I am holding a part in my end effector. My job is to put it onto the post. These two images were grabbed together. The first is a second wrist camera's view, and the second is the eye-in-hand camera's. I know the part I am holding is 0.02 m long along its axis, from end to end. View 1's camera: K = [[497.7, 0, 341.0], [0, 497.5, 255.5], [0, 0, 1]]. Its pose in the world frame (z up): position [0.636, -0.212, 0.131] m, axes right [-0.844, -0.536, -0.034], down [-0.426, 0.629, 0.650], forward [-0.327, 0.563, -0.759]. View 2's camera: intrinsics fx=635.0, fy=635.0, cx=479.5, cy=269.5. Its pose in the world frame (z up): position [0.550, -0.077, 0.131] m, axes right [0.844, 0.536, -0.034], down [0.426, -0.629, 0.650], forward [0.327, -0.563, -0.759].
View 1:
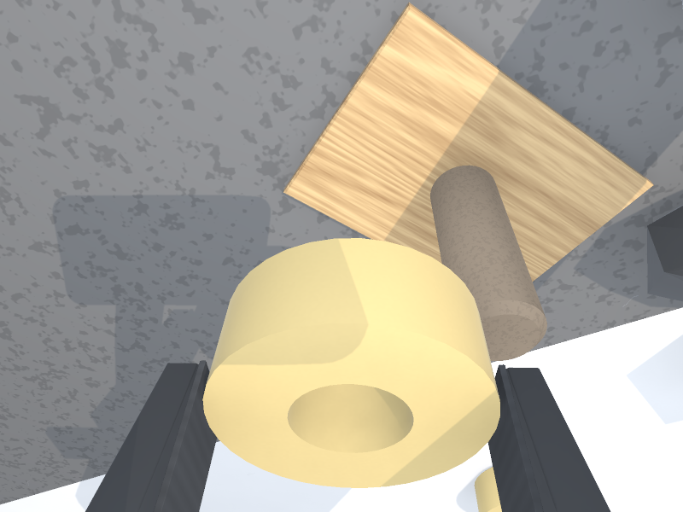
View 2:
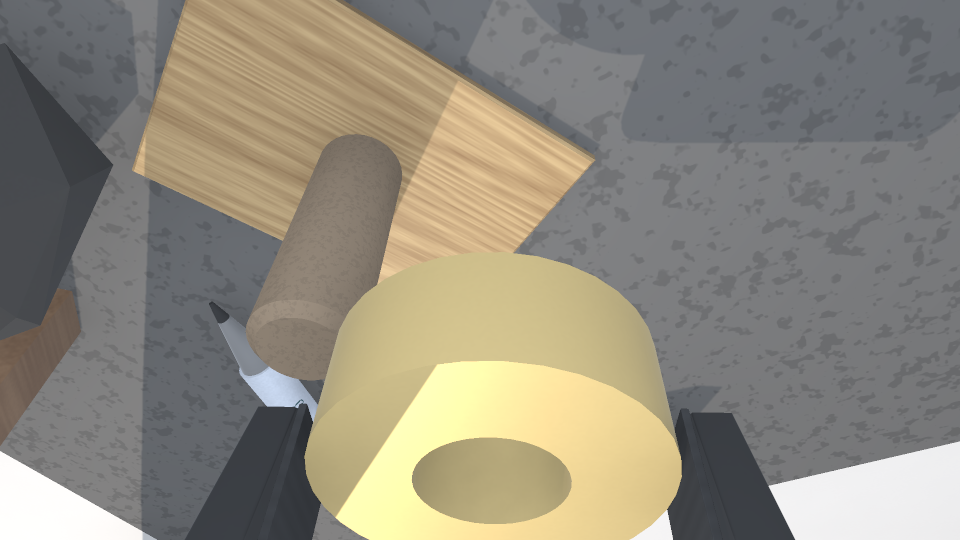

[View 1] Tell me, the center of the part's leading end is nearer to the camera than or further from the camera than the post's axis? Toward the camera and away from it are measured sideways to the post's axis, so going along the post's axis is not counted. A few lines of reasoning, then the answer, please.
View 1: leading end at (352, 334), post at (502, 338)
View 2: leading end at (493, 374), post at (301, 350)
Let g be the gap along the axis, d the offset away from view 1's camera, and s the offset to the right in view 1
s ≈ -30.7 mm
In view 1 it looks -7.0 mm out along the axis: 0.78 g + 0.61 d + 0.11 s = -7.0
In view 2 it looks -4.8 mm out along the axis: 0.77 g - 0.53 d + 0.35 s = -4.8
Solving: g = 1.9 mm, d = -8.4 mm
Final answer: nearer

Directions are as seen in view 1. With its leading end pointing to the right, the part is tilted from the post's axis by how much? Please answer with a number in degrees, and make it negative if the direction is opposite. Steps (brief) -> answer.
Leading end at (352, 334)
10 mm back along its center line: (351, 374)
If it were straight, that would be at (351, 374)
The difference has a component of 0.0 px to the left
At about 5.14 px/mm, that's 0.0 / 5.14 = 0.0 mm
Its back end leans asin(0.0 / 10) = 0° that way
Final answer: 0

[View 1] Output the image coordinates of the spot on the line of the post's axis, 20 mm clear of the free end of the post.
(525, 424)

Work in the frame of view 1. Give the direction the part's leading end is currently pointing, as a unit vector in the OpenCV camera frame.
[0.03, -0.65, 0.76]

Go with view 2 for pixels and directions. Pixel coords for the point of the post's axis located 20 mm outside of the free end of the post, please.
(266, 456)

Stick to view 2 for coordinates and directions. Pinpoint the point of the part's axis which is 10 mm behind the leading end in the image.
(492, 425)

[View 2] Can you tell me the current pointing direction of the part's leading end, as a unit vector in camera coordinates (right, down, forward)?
[0.03, -0.65, 0.76]

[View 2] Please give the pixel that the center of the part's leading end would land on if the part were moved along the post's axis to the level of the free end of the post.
(494, 364)

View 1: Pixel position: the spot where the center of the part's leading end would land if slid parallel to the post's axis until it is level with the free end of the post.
(352, 327)

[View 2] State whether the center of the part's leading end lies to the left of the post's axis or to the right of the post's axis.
right

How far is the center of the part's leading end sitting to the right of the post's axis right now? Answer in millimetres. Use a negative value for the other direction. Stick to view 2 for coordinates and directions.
31.6
